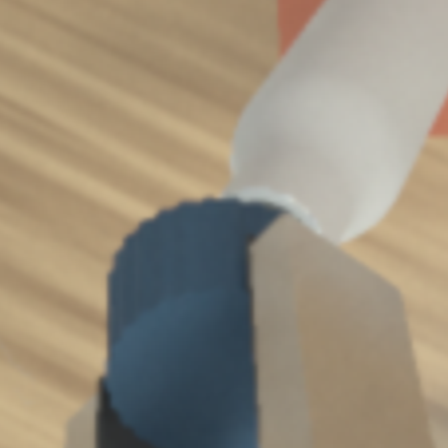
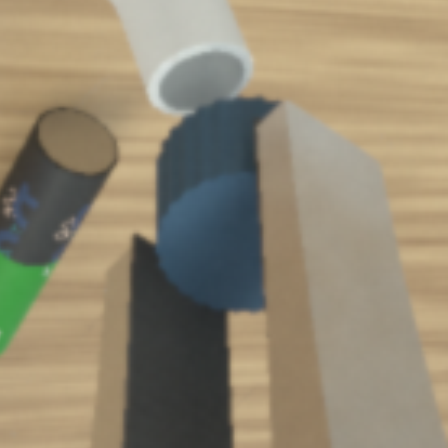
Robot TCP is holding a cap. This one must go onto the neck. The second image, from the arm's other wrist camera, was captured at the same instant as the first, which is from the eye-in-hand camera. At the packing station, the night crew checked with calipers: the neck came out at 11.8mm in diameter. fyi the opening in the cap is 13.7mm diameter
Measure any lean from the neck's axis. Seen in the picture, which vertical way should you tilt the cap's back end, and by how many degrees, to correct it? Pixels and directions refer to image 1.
Up, 15°
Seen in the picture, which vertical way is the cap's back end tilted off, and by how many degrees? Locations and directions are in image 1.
Down, 15°
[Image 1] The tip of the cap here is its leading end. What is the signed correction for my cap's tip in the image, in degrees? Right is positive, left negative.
16°
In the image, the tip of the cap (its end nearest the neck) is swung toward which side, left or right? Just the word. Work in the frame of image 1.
left
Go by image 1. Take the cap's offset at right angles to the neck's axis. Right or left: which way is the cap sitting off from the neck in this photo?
left
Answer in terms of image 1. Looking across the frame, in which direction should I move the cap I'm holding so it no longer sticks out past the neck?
To the right.
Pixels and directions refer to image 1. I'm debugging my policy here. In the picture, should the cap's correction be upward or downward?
Downward
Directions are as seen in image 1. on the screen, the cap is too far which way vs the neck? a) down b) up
b
